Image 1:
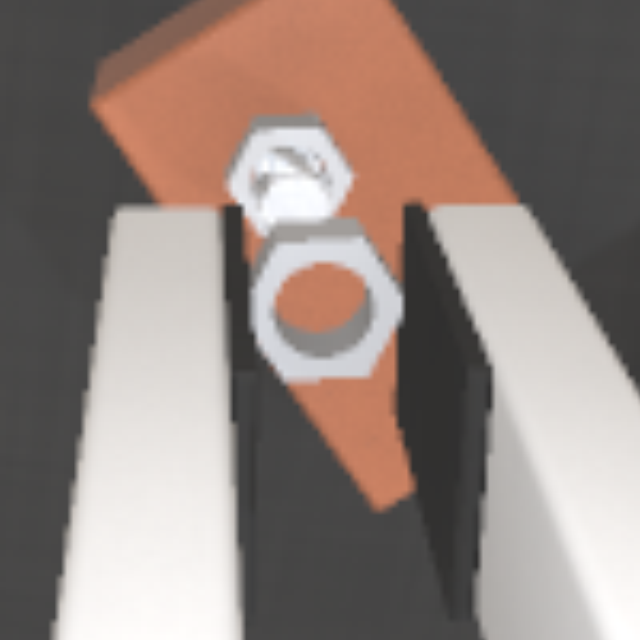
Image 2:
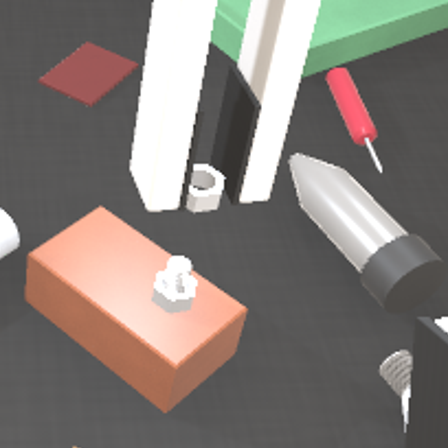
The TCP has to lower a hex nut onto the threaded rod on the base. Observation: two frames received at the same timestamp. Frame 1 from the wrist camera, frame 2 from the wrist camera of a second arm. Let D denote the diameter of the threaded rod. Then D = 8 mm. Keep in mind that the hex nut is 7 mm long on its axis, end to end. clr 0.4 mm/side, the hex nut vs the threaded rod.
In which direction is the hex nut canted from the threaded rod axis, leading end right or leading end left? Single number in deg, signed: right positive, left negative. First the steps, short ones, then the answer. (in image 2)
Leading end at [197, 196]
10 mm back along its center line: [203, 171]
If it were straight, that would be at [202, 171]
The difference has a component of 0.4 px right
At about 3.52 px/mm, that's 0.4 / 3.52 = 0.1 mm
Its tail end leans asin(0.1 / 10) = 1° that way, so its leading end points left
Answer: -1
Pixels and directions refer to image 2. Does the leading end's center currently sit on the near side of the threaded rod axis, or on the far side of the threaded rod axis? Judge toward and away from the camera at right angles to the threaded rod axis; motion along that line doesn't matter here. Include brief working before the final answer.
Image 2: leading end at [197, 196], threaded rod at [179, 264]
Image 1: leading end at [317, 286], threaded rod at [295, 206]
Let g be the gap along the axis, d the offset away from image 2's camera, and s the offset to the right in image 2
s ≈ 0.8 mm
In image 2 it looks 20.6 mm out along the axis: 0.71 g + 0.71 d = 20.6
In image 1 it looks 0.5 mm across the axis (right is positive): -0.61 d - 0.79 s = 0.5
Solving: g = 30.9 mm, d = -1.9 mm
Answer: Near side
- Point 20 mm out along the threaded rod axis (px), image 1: [308, 267]
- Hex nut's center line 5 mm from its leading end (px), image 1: [321, 304]
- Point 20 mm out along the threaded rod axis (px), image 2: [189, 218]
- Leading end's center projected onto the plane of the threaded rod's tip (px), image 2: [181, 268]
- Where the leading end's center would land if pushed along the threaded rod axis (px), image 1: [296, 188]
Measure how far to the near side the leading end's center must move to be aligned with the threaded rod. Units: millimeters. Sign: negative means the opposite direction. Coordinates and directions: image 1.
-2.0
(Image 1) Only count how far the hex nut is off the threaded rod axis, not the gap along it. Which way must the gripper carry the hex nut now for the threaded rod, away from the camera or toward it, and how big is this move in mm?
Away from the camera, 2.0 mm.
